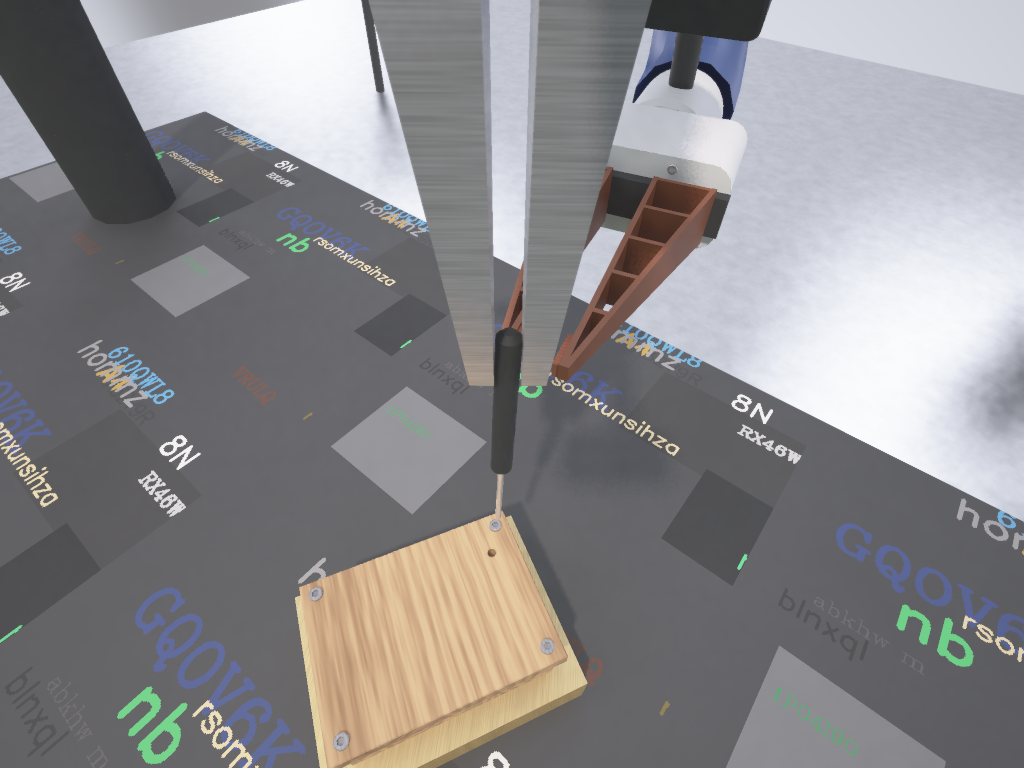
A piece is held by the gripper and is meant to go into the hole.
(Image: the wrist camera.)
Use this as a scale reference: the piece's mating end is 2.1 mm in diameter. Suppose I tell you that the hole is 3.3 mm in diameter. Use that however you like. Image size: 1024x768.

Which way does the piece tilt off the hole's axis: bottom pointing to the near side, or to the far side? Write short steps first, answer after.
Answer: Bottom at (497, 520)
50 mm back along its center line: (503, 433)
If it were straight, that would be at (496, 442)
The difference has a component of 8.6 px to the far side
At about 2.76 px/mm, that's 8.6 / 2.76 = 3.1 mm
Its upper end leans asin(3.1 / 50) = 4° that way, so its bottom points to the near side
Answer: Near side
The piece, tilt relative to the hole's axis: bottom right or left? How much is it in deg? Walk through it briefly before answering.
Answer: Bottom at (497, 520)
50 mm back along its center line: (503, 433)
If it were straight, that would be at (496, 442)
The difference has a component of 6.7 px right
At about 3.37 px/mm, that's 6.7 / 3.37 = 2.0 mm
Its upper end leans asin(2.0 / 50) = 2° that way, so its bottom points left
Answer: 2° left
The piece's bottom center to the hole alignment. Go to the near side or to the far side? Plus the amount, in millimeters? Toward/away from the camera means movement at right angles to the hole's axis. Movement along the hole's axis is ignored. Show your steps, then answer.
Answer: Bottom at (497, 520), hole at (491, 552)
Gap along the axis ≈ 21.1 mm
Pushed straight in, it lands at (498, 545)
Its miss has a component of 6.9 px to the far side
Scale that way ≈ 2.43 px/mm
Offset = 6.9 / 2.43 = 2.8 mm
Answer: 2.8 mm to the near side
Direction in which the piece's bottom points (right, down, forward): [-0.05, 0.70, 0.71]
